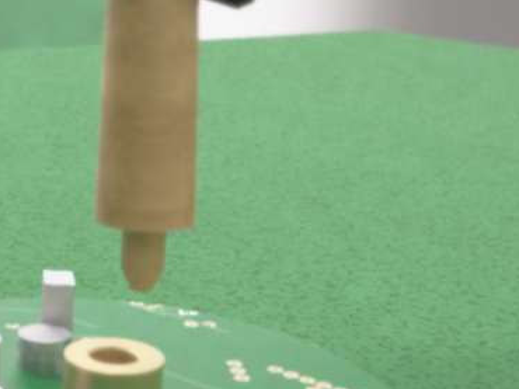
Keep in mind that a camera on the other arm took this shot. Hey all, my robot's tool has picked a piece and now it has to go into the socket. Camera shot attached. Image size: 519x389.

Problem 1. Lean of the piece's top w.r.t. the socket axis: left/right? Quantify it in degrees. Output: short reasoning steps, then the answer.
Bottom at (141, 288)
20 mm back along its center line: (150, 64)
If it were straight, that would be at (158, 65)
The difference has a component of 7.6 px left
At about 11.56 px/mm, that's 7.6 / 11.56 = 0.7 mm
Its top leans asin(0.7 / 20) = 2° that way, so its bottom points right
Answer: Left, 2 degrees
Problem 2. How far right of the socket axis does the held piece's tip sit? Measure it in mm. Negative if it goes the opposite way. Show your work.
Bottom at (141, 288), socket at (114, 355)
Gap along the axis ≈ 6.5 mm
Pushed straight in, it lands at (136, 358)
Its miss has a component of 22.4 px right
Scale that way ≈ 11.12 px/mm
Offset = 22.4 / 11.12 = 2.0 mm
Answer: 2.0
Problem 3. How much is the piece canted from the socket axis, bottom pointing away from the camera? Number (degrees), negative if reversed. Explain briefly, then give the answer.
If it were straight, the piece would be seen about 73° from end-on
It's seen about 74° from end-on
Its top leans 74 - 73 = 1° away from the camera, so its bottom points toward the camera
Answer: -1
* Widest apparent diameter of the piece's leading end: 23 px
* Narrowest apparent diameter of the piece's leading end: 6 px
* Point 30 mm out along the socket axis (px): (137, 23)
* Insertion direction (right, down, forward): [-0.07, 0.98, 0.16]
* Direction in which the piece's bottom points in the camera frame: [-0.03, 0.99, 0.15]
